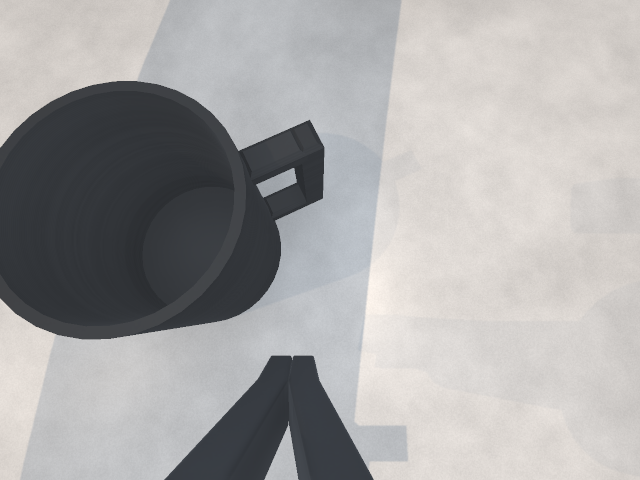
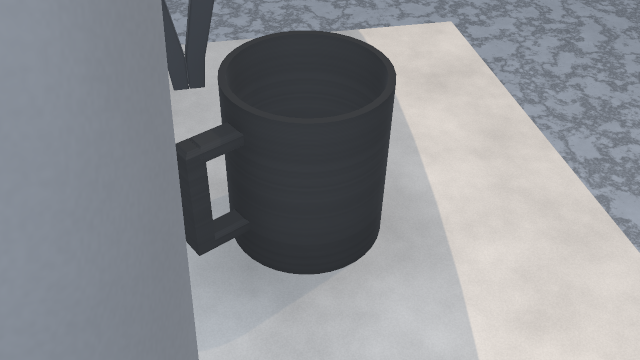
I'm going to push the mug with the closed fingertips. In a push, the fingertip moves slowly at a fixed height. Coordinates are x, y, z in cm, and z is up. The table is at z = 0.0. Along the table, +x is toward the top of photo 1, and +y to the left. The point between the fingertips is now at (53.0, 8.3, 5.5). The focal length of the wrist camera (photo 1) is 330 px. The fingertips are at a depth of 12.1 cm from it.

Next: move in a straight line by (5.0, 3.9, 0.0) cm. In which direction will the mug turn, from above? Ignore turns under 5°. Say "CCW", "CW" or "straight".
straight
